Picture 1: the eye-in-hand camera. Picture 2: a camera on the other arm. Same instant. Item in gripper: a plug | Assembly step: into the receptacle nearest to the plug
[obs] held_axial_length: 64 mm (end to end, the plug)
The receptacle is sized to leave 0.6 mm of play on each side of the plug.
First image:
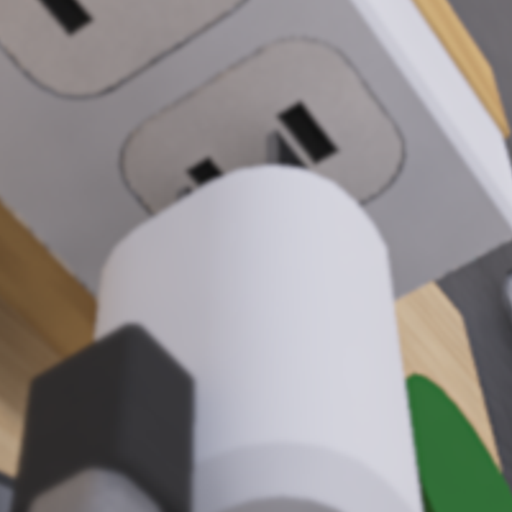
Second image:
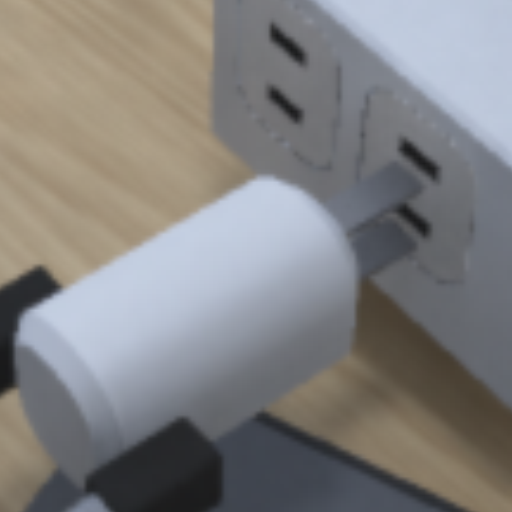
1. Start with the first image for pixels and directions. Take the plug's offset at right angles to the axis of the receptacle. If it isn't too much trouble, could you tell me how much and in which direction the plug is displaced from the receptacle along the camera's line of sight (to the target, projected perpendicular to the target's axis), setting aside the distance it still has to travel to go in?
1.4 mm away from the camera
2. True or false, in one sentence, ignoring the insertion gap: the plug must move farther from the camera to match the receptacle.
False, it must not move farther from the camera.
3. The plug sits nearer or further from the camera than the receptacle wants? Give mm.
Further, 1.4 mm.
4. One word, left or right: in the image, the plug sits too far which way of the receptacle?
left
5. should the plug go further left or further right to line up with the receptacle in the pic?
further right
